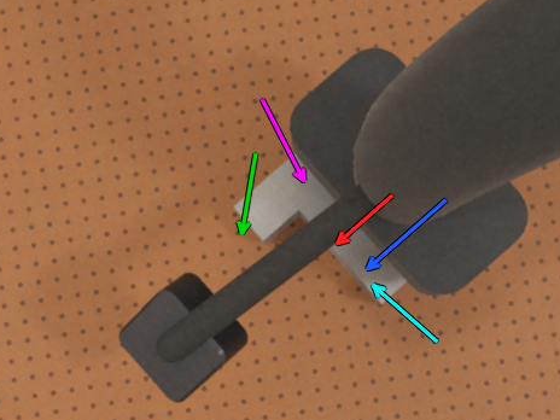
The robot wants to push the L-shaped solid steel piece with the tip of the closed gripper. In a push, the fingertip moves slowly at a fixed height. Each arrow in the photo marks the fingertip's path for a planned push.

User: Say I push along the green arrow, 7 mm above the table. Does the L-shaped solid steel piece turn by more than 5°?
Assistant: Yes
